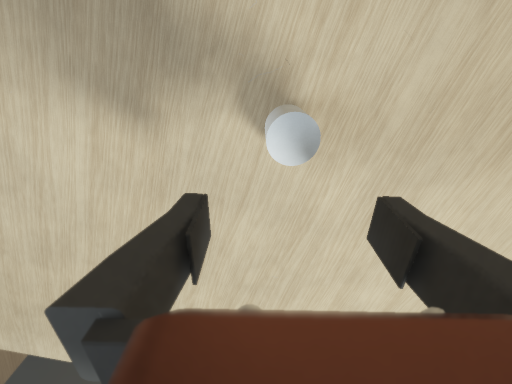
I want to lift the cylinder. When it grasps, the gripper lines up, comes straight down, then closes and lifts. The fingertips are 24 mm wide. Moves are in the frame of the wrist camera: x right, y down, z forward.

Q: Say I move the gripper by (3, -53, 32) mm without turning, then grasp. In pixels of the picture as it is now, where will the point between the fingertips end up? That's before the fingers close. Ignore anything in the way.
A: (287, 125)

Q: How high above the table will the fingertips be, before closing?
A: 23 mm

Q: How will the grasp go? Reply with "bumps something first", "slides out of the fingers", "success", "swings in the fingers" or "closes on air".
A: success
